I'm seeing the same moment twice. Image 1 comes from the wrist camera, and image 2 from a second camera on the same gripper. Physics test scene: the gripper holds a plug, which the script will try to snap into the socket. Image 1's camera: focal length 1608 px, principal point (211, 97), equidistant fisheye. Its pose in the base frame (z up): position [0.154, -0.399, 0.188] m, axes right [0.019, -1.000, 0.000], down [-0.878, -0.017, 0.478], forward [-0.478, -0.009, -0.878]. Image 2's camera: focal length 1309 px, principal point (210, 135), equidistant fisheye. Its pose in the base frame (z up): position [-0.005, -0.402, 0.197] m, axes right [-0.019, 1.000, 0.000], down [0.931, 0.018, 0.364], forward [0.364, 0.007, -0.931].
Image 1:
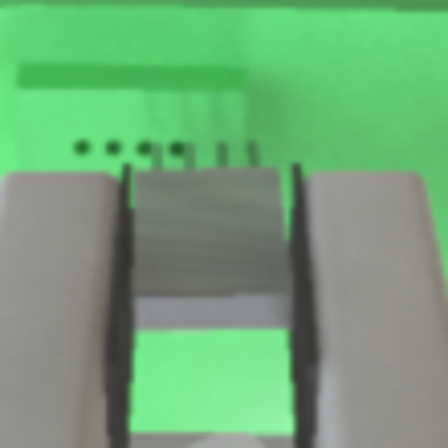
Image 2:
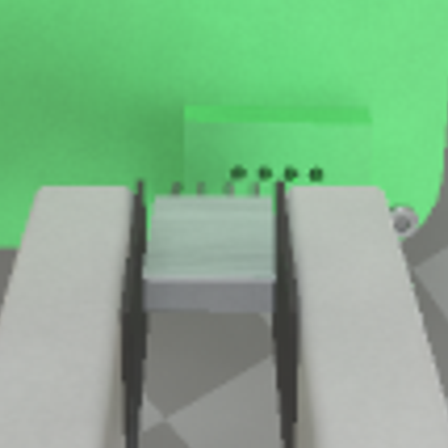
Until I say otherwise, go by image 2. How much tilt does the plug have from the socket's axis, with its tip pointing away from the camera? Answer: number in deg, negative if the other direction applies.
0
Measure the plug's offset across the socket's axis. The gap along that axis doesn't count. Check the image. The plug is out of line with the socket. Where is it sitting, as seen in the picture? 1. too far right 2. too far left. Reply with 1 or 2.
2
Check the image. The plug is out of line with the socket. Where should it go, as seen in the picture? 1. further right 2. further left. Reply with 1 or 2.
1
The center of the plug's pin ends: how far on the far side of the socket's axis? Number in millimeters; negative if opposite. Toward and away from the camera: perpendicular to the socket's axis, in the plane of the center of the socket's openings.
0.5
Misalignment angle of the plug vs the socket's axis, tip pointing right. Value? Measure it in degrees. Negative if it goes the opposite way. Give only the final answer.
2
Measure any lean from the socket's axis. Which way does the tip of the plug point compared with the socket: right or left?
Right
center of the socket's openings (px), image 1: (130, 149)
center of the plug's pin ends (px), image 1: (205, 146)
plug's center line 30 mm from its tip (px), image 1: (213, 308)
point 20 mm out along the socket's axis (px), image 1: (121, 250)
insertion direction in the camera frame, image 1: [0.00, -0.48, 0.88]
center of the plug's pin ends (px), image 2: (215, 186)
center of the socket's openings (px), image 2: (277, 174)
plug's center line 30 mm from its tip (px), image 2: (208, 292)
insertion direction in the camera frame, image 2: [0.00, -0.36, 0.93]
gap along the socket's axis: 1.3 mm
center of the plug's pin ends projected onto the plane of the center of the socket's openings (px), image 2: (215, 182)
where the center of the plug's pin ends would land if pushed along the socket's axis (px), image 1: (205, 140)
